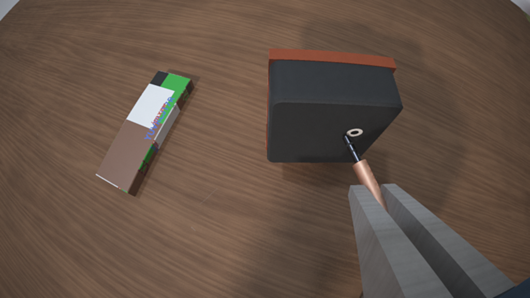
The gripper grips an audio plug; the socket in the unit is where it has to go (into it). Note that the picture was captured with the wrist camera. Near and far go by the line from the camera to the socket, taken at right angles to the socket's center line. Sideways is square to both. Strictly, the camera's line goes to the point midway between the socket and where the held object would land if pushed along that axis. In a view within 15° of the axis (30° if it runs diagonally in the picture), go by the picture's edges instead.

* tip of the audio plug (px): x=345, y=136
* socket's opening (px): x=354, y=132
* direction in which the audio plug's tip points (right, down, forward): [-0.35, -0.86, 0.38]
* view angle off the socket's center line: 65°
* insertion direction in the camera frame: [0.00, -0.91, 0.40]
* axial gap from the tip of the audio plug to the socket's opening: 0.0017 m
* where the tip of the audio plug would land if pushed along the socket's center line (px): x=344, y=132
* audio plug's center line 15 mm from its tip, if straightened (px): x=349, y=167
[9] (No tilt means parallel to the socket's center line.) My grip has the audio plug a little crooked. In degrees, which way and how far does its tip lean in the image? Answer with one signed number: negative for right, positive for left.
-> 19°
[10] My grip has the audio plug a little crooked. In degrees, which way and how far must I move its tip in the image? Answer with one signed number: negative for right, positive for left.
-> -19°
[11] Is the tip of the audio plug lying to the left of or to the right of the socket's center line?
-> left
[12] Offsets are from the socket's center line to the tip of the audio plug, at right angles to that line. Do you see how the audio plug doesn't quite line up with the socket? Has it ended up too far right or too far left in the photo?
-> It's ended up too far left.
